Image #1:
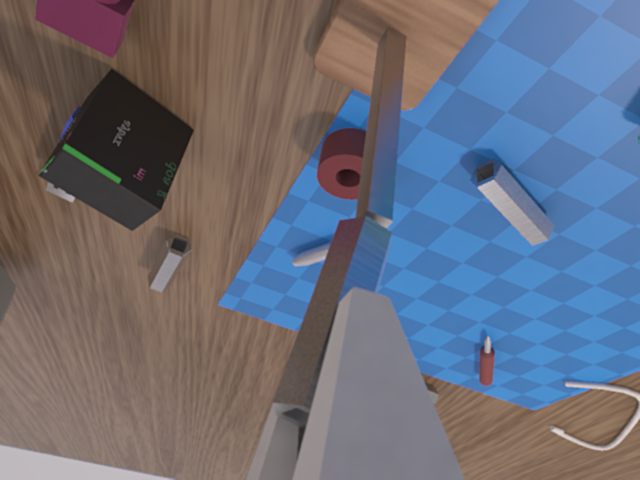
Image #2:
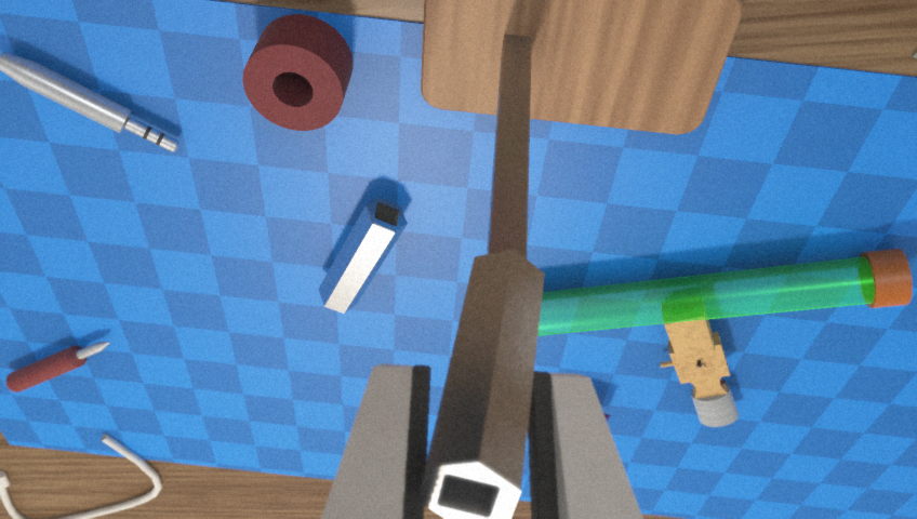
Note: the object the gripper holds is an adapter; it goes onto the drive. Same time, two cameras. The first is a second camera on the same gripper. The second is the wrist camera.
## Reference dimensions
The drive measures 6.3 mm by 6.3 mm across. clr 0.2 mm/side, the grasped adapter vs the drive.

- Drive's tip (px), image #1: (373, 223)
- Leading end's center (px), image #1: (365, 234)
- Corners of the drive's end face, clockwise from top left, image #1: (366, 210), (393, 221), (378, 236), (353, 226)
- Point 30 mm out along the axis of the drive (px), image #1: (359, 350)
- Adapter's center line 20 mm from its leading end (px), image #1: (338, 315)
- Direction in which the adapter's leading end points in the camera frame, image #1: [0.30, -0.78, 0.56]
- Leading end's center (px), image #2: (505, 279)
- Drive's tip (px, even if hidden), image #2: (505, 270)
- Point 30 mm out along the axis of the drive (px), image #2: (497, 430)
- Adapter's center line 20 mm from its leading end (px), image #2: (489, 369)
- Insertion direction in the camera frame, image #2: [0.08, -0.72, 0.69]
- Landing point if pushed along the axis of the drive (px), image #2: (506, 263)
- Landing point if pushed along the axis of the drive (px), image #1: (366, 221)
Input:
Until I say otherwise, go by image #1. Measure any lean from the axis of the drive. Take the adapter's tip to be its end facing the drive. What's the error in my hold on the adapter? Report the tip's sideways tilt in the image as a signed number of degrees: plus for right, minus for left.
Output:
9°
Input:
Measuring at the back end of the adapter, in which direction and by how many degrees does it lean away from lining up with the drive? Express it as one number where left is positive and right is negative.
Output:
+9°
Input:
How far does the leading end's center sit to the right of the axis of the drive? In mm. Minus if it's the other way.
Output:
-1.4
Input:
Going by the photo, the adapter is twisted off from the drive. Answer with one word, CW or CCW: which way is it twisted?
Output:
CW
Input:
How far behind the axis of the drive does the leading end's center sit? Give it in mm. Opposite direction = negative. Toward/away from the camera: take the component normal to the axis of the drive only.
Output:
-0.6
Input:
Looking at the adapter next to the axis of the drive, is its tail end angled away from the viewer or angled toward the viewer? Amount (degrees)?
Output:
1° away
